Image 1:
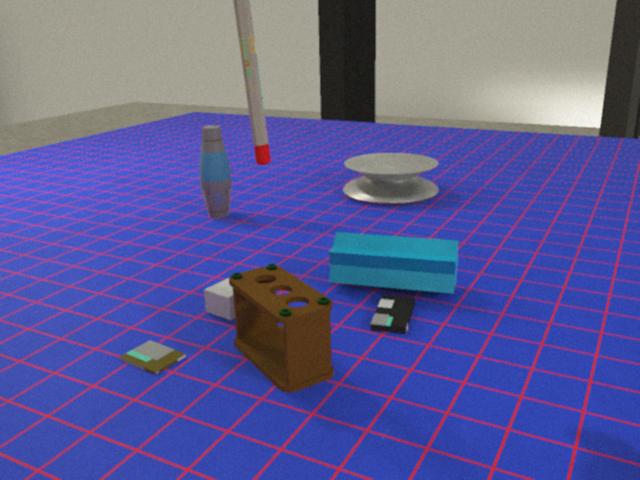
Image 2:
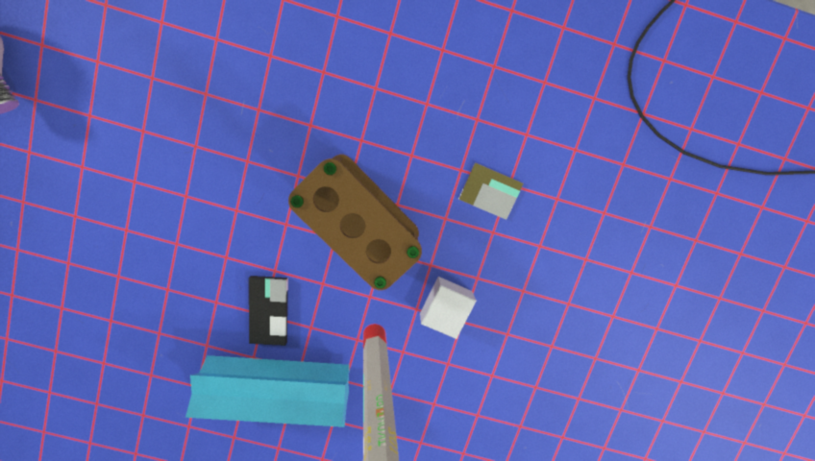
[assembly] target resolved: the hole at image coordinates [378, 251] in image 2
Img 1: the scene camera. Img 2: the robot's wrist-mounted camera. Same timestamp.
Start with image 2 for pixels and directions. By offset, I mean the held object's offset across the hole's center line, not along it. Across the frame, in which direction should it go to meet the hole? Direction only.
left
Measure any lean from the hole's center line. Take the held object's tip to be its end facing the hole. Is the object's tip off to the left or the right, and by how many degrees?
The left, 4°
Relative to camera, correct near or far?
Near
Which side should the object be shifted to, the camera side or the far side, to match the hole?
The camera side, 14.2 mm.
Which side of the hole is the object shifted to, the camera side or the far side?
The far side, 14.2 mm.
